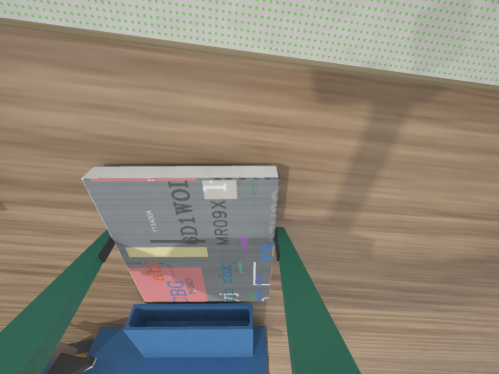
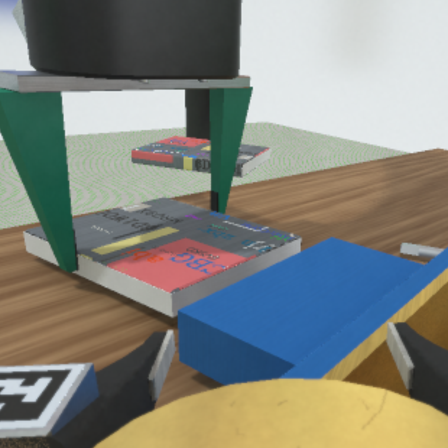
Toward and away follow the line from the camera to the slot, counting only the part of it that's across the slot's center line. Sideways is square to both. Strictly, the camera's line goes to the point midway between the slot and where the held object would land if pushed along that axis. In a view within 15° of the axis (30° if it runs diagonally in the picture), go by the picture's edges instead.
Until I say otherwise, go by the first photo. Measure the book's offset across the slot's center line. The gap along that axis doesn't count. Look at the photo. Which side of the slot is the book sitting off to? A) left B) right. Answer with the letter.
B
